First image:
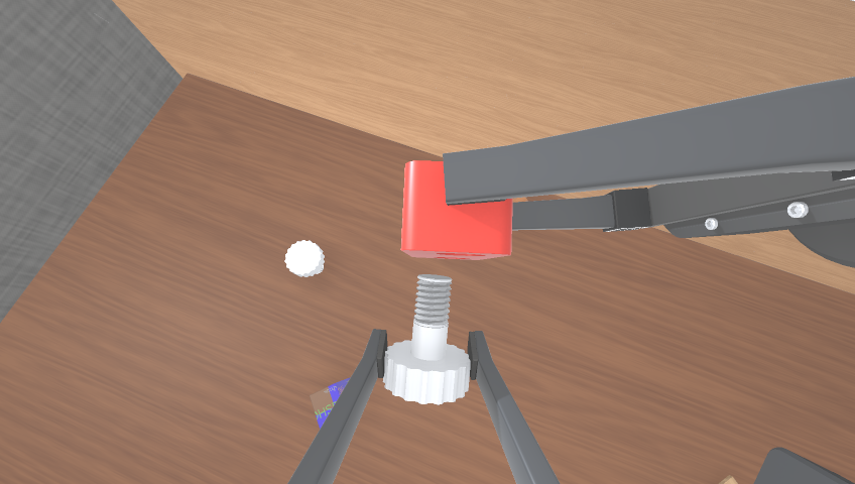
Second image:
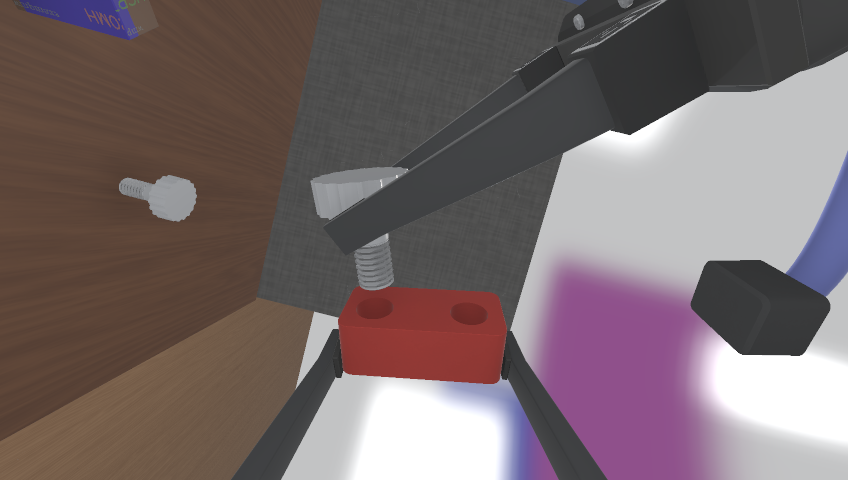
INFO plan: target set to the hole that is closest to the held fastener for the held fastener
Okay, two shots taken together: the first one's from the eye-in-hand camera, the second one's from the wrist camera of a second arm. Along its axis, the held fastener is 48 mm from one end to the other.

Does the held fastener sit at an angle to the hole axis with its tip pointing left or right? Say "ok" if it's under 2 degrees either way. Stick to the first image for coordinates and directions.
Right
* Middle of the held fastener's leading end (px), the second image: (376, 282)
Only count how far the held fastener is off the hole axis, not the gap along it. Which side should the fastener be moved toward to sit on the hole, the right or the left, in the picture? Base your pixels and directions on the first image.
right
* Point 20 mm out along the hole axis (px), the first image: (450, 303)
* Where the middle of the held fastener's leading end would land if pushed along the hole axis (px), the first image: (435, 257)
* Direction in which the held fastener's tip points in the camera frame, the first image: [0.09, -1.00, -0.04]
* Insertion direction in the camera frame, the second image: [-0.02, 0.92, 0.40]
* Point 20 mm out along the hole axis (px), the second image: (372, 267)
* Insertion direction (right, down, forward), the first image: [0.04, -1.00, 0.07]
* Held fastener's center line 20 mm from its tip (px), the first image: (431, 321)
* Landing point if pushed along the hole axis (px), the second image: (377, 298)
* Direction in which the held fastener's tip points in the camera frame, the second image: [0.08, 0.93, 0.35]
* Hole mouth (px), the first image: (451, 258)
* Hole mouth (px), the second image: (374, 307)
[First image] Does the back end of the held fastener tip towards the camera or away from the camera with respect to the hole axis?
Away
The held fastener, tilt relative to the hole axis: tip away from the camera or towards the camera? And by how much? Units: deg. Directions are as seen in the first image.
6 degrees towards
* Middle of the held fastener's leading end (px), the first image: (434, 276)
